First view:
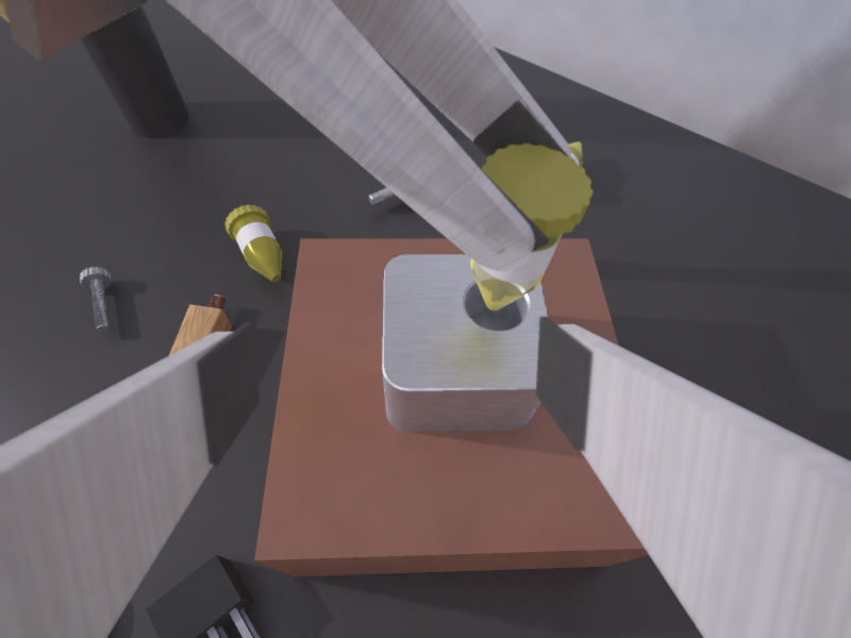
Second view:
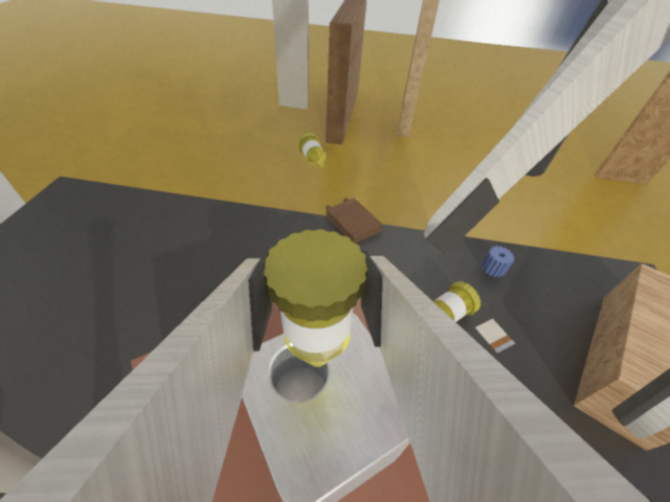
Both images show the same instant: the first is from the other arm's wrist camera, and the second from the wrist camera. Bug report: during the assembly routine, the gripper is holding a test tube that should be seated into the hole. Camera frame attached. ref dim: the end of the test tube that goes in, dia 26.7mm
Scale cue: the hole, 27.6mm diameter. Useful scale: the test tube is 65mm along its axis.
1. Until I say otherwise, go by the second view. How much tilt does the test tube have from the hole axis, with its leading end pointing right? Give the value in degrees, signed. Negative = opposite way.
1
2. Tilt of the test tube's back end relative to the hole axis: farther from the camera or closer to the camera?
farther
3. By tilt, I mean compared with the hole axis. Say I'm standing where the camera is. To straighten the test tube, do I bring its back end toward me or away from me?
Toward
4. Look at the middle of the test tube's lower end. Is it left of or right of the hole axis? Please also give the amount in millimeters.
9 mm right
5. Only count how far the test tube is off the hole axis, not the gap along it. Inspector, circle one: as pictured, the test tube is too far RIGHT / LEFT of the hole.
Right
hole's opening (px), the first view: (496, 302)
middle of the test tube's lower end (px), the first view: (493, 303)
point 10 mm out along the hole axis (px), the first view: (500, 289)
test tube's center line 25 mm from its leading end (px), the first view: (507, 265)
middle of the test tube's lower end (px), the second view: (317, 359)
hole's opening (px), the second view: (299, 370)
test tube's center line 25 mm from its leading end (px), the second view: (317, 330)
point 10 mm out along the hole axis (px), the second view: (299, 360)
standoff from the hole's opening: 10 mm
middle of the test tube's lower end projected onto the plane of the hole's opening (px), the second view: (317, 369)
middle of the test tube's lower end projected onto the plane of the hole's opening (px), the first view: (489, 317)
